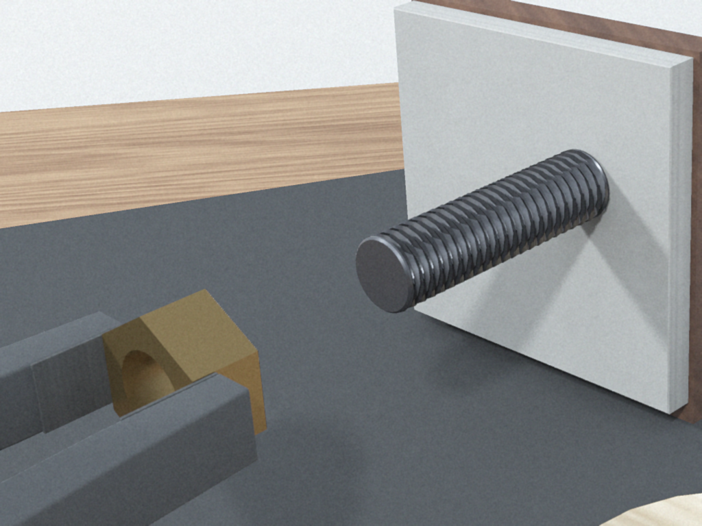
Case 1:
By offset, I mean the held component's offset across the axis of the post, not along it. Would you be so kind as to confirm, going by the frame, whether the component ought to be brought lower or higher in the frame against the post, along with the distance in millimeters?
Higher, 2 mm
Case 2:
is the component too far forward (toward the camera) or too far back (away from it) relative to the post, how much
too far forward, 3 mm
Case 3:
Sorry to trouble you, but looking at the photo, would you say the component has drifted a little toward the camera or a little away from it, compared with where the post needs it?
toward
